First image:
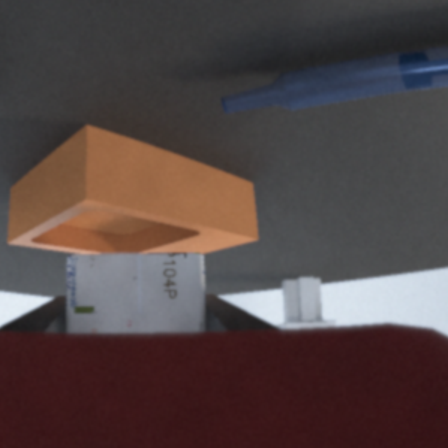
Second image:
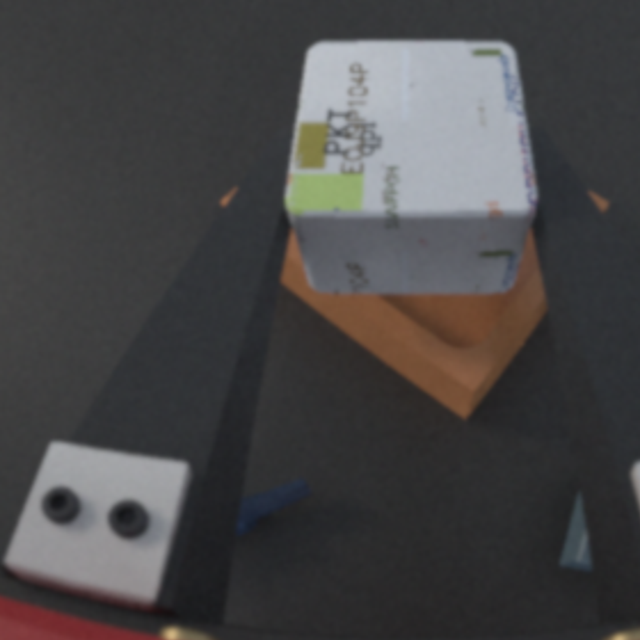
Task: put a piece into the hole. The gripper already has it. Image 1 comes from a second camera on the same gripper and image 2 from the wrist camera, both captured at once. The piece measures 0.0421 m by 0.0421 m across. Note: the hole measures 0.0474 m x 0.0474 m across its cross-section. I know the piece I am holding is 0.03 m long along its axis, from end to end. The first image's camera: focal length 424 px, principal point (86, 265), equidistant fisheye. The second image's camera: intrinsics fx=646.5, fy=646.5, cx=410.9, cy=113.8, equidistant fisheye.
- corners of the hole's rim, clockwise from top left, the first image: (25, 242), (91, 207), (207, 232), (126, 256)
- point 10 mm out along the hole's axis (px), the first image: (113, 264)
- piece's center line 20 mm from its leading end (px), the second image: (411, 152)
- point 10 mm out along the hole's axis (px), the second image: (446, 202)
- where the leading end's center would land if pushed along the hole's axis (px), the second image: (411, 234)
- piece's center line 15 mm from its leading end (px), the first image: (135, 308)
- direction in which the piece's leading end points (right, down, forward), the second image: [0.00, 0.66, 0.75]
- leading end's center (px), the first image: (135, 265)
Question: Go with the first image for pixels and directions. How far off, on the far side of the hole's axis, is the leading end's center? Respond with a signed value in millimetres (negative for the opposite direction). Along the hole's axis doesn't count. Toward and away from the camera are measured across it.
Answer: -2.4
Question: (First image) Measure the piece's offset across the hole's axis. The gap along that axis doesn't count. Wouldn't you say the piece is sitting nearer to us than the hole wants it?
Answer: Yes
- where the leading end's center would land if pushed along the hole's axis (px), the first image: (135, 235)
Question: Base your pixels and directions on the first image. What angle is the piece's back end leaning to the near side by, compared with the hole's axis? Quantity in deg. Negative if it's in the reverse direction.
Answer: 0
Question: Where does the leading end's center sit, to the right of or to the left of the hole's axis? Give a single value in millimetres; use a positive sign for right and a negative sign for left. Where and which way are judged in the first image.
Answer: 7.8
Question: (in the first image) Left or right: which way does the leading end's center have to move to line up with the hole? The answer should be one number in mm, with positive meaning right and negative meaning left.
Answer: -7.8
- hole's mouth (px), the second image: (444, 225)
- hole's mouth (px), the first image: (113, 237)
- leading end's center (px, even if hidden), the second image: (411, 208)
